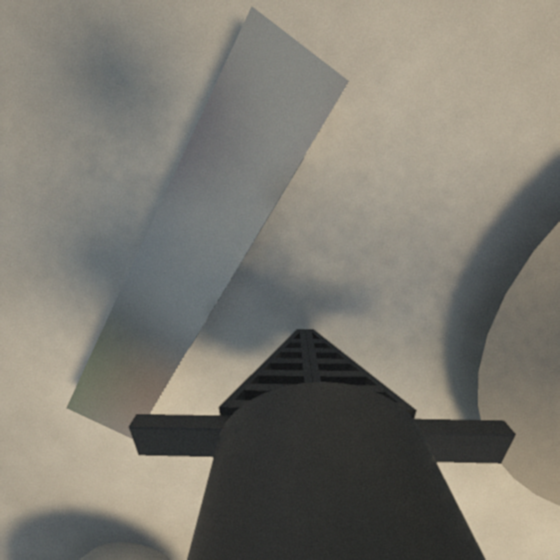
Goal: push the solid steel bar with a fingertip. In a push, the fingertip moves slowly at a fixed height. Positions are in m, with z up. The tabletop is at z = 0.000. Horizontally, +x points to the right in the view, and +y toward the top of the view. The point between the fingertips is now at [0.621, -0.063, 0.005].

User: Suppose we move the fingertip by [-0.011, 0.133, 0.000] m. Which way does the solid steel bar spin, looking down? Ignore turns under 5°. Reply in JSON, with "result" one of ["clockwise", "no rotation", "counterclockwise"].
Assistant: {"result": "counterclockwise"}

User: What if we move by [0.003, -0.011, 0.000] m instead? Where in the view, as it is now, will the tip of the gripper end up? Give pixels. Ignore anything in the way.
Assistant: [309, 351]
